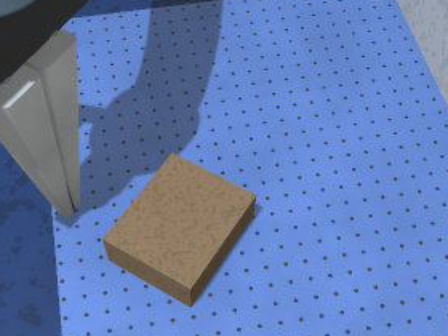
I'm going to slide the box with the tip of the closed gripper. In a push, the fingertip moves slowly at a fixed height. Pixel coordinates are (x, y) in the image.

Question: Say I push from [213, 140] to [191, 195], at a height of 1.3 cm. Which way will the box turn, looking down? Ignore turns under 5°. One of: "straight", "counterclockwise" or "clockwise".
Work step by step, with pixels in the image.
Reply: In the image, it goes mostly down.
The center of mass is at [181, 228].
The push's line passes through the center of mass.
Pushing down, through the center of mass, slides it with almost no turn.
Answer: straight
